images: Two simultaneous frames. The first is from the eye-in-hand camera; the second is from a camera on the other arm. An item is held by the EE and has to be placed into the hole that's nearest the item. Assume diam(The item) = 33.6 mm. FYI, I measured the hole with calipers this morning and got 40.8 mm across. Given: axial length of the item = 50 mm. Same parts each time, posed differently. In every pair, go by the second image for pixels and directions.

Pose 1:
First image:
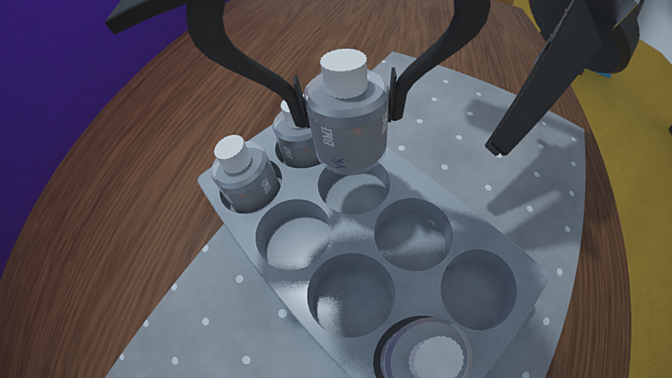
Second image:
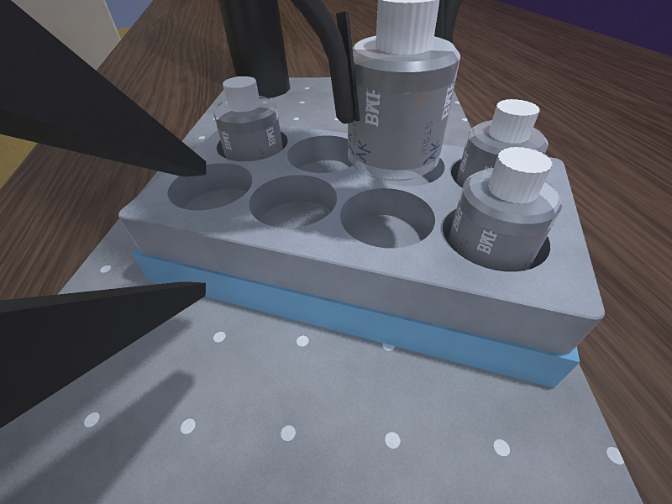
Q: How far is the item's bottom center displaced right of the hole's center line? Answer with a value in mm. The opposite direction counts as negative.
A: 0.0

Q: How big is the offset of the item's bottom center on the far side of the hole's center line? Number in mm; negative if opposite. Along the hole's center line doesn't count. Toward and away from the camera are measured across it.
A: 0.0

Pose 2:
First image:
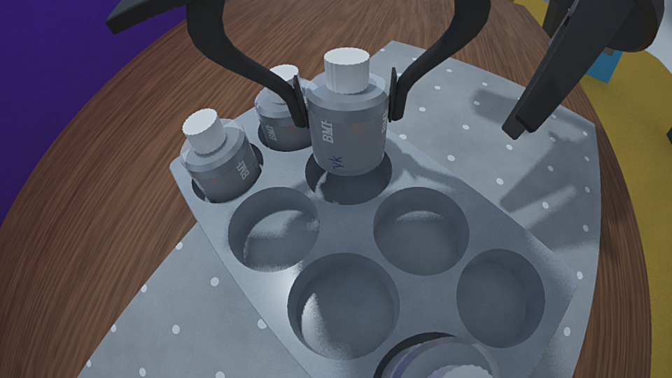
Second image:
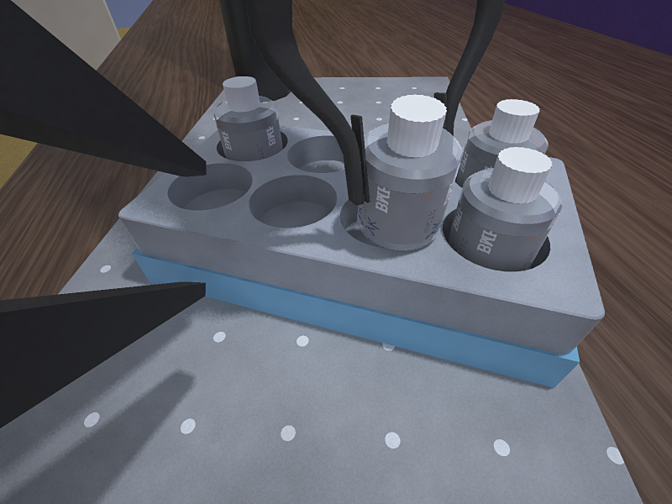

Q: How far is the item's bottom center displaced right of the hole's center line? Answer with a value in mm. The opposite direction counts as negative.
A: +4.8

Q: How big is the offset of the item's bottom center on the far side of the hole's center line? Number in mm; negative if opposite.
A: -6.2
